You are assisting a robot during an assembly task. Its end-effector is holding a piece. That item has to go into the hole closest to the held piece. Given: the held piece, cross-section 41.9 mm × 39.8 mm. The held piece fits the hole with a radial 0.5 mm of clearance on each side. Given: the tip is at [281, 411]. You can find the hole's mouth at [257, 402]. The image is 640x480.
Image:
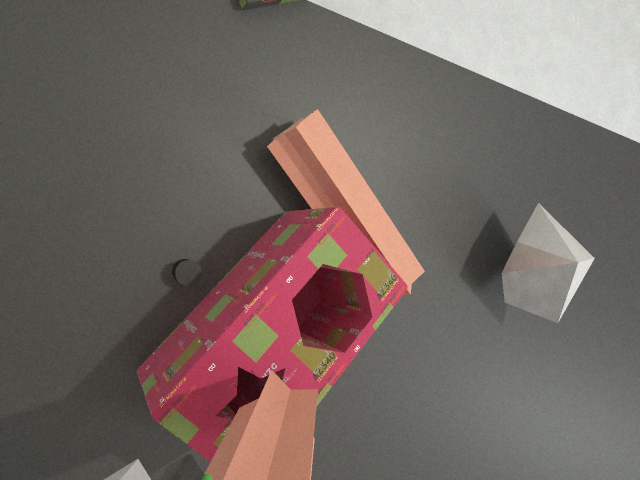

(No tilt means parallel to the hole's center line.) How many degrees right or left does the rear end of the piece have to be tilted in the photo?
28° right.
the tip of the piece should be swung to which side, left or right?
left
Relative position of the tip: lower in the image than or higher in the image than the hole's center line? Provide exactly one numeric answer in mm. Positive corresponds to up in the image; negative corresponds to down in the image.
-1.5
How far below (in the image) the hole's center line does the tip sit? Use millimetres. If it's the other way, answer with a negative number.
+1.5
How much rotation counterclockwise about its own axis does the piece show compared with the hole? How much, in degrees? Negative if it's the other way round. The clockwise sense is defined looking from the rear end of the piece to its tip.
-13
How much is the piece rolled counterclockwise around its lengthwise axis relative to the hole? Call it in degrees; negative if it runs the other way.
-13
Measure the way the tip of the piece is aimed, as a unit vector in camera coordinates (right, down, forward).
[0.03, -0.02, 1.00]
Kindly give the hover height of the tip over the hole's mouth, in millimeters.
13.9
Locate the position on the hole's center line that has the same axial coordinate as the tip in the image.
[266, 411]
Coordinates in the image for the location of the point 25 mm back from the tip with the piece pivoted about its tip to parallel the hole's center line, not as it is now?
[301, 429]
